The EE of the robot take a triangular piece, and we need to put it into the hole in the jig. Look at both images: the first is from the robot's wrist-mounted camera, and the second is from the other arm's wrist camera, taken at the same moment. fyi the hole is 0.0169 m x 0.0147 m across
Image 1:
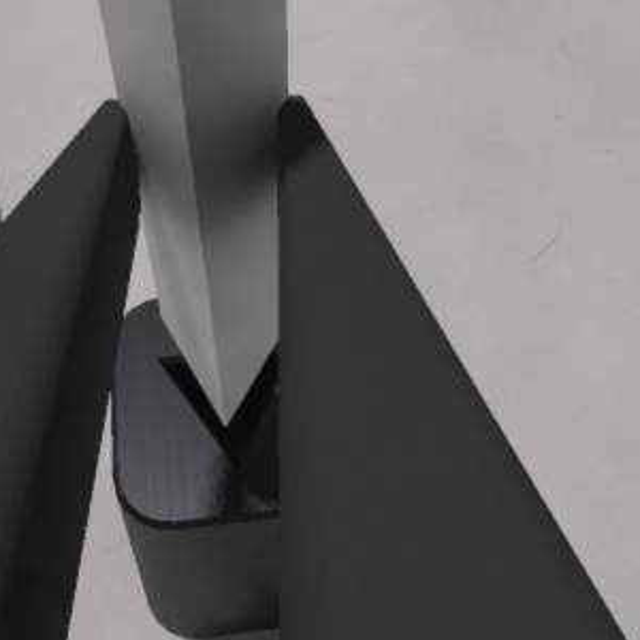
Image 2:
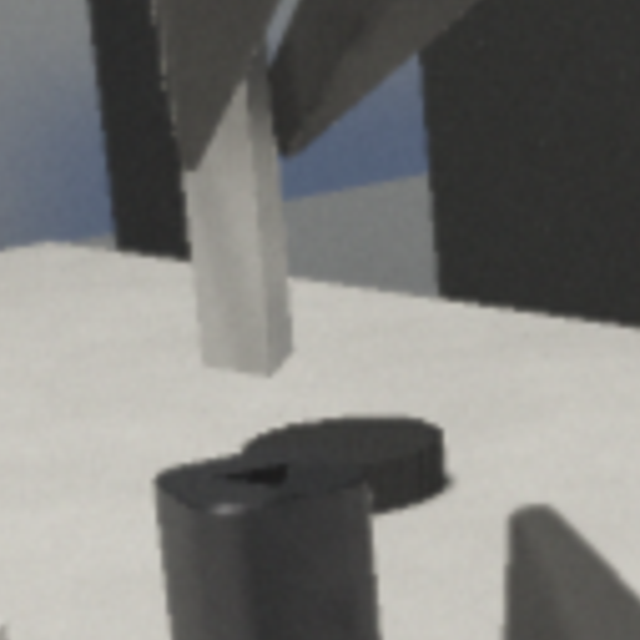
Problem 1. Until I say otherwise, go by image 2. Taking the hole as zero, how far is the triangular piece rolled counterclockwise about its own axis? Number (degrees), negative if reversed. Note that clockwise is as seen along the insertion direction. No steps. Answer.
-5
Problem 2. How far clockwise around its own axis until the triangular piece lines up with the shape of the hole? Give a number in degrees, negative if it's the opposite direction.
-5
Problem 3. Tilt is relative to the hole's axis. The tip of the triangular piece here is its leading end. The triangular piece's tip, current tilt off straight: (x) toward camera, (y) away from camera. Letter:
y
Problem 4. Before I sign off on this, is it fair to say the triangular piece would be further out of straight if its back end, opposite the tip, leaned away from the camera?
No
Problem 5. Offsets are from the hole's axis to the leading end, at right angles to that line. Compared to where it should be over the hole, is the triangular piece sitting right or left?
right
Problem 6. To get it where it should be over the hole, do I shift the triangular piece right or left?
left
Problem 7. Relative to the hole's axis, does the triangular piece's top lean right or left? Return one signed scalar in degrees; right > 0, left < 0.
1
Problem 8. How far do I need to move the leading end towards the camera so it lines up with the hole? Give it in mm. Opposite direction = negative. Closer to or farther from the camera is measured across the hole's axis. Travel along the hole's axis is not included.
-4
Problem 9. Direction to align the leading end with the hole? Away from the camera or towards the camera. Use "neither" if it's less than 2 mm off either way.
Away
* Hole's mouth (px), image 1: (230, 388)
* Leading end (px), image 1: (226, 352)
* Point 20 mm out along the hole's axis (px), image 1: (222, 316)
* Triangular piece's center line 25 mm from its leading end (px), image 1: (215, 253)
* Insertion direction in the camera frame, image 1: [0.01, 0.65, 0.76]
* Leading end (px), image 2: (255, 365)
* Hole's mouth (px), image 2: (257, 472)
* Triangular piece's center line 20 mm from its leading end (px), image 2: (245, 246)
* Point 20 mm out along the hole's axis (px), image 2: (245, 357)
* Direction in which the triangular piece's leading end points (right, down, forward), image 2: [0.09, 0.96, 0.27]
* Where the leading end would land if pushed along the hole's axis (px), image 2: (267, 478)
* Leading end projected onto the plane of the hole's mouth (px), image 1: (233, 420)
